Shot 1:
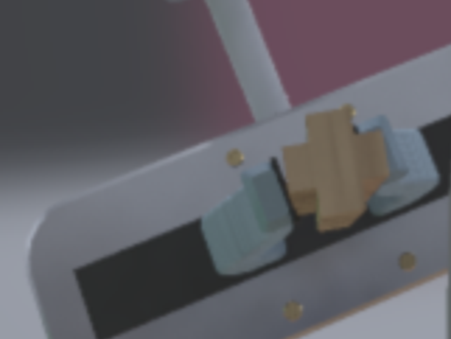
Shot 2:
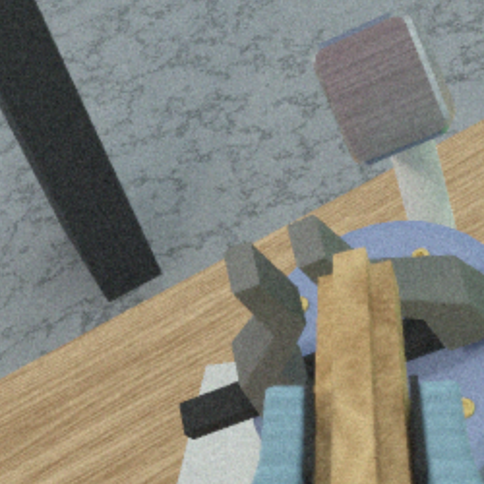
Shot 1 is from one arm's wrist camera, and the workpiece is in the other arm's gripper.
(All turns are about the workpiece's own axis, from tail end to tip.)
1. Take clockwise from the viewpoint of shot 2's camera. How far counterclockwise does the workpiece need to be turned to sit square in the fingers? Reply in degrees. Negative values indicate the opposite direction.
-13
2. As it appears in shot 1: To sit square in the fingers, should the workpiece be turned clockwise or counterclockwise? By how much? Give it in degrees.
Counterclockwise, 13 deg
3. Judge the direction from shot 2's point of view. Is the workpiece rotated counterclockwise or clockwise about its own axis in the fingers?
Counterclockwise
